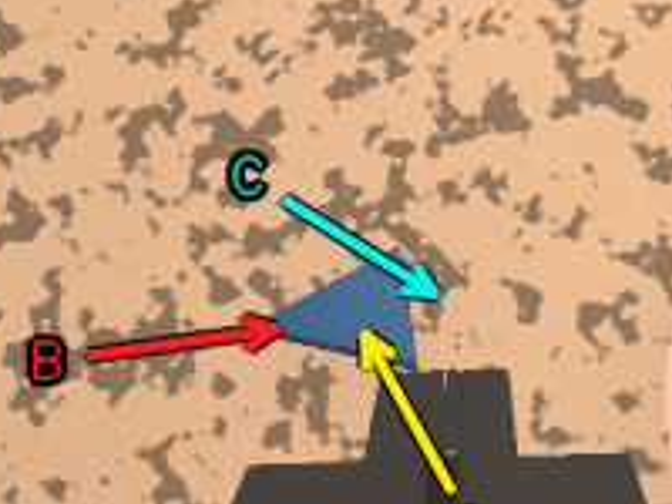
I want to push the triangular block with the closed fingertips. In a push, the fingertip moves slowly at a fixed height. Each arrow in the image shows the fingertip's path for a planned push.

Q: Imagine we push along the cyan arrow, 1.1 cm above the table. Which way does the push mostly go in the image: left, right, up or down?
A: right

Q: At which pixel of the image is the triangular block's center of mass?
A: (358, 316)

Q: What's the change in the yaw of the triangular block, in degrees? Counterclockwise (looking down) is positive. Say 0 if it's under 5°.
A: -42
